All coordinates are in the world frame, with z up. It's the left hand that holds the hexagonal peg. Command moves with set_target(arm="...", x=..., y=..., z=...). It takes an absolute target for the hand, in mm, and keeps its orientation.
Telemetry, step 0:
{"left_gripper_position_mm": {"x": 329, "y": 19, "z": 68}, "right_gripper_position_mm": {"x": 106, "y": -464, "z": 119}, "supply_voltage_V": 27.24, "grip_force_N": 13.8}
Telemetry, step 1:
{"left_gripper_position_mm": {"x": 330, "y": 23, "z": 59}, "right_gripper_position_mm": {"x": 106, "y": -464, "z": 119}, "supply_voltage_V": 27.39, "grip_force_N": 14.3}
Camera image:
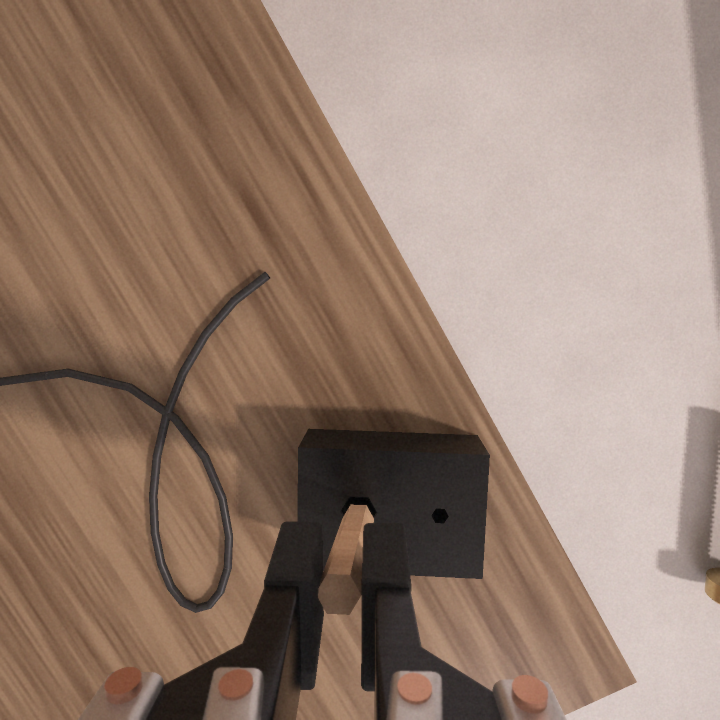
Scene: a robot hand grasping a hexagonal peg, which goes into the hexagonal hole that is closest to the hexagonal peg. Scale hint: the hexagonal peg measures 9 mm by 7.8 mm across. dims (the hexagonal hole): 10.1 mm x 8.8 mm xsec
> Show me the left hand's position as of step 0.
{"x": 329, "y": 19, "z": 68}
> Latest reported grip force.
14.3 N
